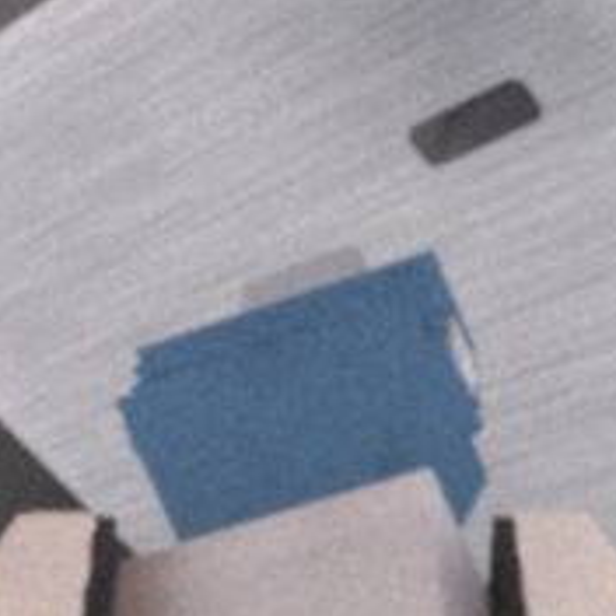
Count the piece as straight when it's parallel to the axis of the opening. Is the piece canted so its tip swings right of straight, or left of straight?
Left
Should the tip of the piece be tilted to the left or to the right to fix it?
The tip should be tilted to the right.
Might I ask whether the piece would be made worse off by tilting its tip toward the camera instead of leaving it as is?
No
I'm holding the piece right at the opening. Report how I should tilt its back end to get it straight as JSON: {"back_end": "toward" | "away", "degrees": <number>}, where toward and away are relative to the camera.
{"back_end": "away", "degrees": 12}
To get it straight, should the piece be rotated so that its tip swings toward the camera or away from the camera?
Toward the camera
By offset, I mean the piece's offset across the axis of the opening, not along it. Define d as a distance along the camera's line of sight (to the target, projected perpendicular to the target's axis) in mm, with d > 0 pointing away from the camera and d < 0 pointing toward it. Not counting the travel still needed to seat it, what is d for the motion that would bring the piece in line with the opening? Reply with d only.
-9.1
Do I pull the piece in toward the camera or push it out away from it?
Pull it in toward the camera, 9.1 mm.
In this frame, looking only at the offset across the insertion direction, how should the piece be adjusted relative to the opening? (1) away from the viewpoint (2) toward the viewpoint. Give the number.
2
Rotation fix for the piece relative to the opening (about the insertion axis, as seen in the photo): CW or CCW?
CCW
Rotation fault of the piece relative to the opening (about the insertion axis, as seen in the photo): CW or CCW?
CW
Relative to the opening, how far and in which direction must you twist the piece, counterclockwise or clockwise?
Twist it 16° counterclockwise.
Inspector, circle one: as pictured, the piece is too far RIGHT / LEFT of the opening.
Left
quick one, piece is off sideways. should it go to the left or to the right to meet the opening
to the right
